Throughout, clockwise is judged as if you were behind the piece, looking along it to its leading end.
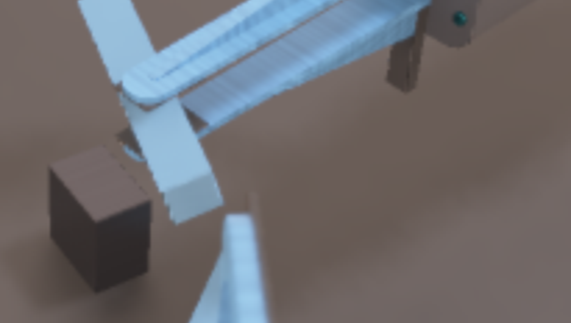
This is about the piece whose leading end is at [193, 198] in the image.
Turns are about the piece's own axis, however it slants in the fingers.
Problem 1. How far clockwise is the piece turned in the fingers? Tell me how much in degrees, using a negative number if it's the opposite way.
+16
